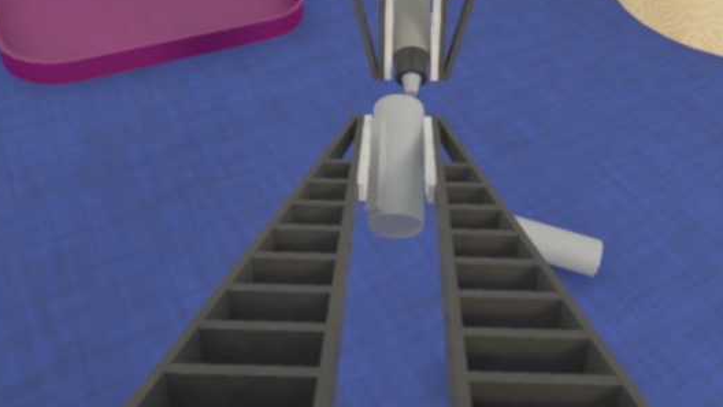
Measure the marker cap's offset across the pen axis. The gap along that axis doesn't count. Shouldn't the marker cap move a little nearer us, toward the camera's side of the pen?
Yes

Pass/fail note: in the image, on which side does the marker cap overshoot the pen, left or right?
Left

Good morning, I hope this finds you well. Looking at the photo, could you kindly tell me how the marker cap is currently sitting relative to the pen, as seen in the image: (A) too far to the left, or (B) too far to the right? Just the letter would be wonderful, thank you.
A

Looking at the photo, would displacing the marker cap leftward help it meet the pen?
No

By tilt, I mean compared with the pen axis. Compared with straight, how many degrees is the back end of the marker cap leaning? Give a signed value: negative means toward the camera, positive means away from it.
-2°

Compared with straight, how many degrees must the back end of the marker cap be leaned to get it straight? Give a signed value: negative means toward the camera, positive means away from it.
+2°
